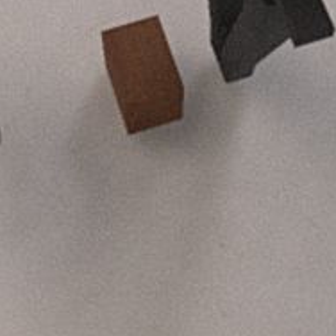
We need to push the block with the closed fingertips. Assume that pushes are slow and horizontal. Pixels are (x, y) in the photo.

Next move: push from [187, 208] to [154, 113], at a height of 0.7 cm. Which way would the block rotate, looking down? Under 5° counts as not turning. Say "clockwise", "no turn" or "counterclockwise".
no turn
